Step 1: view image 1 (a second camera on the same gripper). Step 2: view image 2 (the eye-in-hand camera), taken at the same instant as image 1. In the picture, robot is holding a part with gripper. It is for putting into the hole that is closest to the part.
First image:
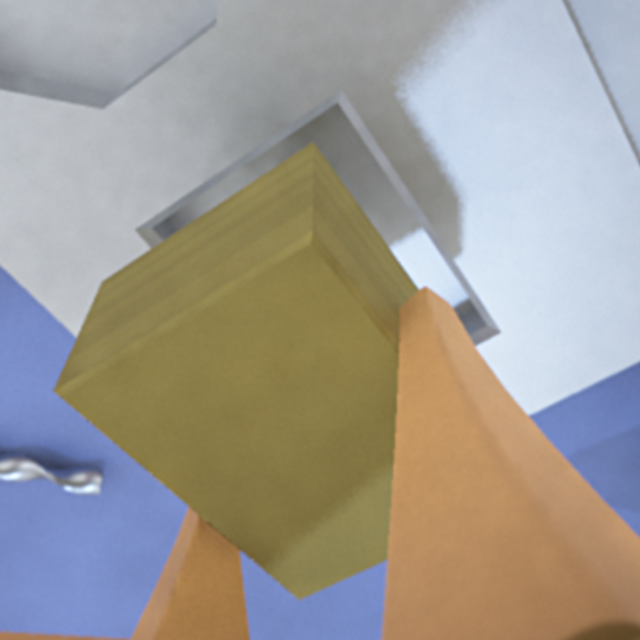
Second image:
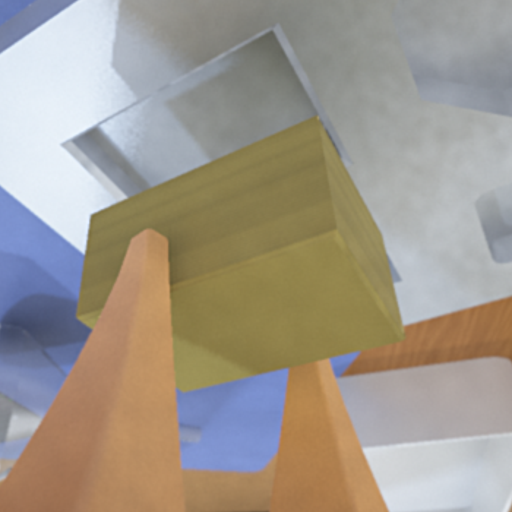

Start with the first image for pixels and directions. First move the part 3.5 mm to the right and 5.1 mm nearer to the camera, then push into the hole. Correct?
Not yet. That move goes the wrong way. Move the part 3.5 mm to the right and 5.1 mm further from the camera. Then push it straight in.
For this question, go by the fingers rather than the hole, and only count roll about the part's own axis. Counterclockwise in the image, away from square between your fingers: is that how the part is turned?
No
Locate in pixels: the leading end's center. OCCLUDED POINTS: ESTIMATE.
x=306, y=332
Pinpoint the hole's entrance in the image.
x=327, y=283
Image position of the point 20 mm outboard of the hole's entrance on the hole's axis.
x=326, y=339
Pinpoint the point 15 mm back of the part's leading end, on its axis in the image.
x=305, y=389
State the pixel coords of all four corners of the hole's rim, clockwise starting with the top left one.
x=149, y=232, x=337, y=105, x=489, y=330, x=319, y=421
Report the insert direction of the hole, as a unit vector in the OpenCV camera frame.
[-0.03, -0.55, 0.83]
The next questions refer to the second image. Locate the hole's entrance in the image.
x=208, y=154
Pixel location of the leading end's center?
x=237, y=221
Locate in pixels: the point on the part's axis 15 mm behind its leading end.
x=239, y=275
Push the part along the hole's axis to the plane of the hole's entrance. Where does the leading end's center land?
x=230, y=145
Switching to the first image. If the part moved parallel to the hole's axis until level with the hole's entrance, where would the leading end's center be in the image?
x=310, y=260
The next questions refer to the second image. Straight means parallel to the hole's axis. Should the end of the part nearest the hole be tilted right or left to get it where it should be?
left
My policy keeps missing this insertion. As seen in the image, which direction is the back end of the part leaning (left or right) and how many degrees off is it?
Left, 2 degrees
